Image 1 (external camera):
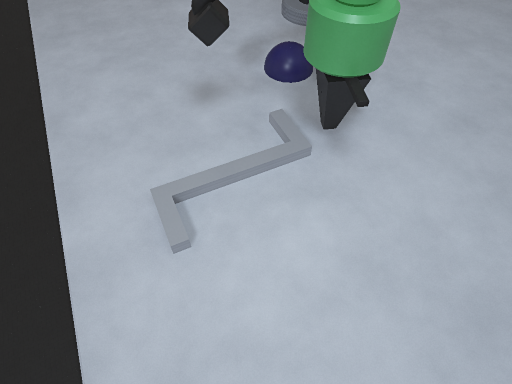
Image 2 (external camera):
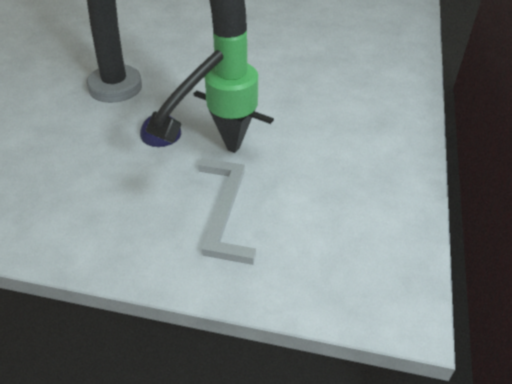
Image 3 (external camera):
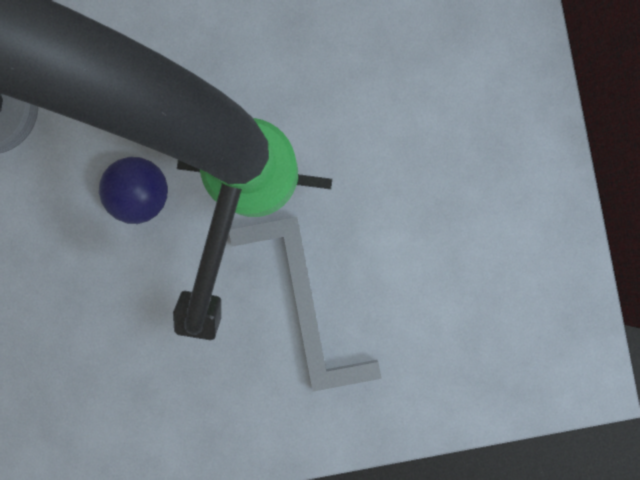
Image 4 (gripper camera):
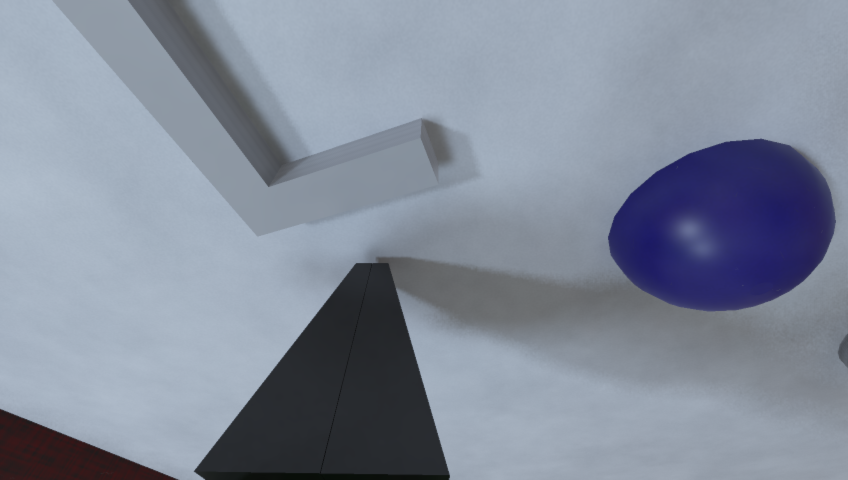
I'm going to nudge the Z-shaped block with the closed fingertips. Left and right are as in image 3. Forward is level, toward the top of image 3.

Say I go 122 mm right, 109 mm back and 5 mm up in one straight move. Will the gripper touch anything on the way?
Yes.
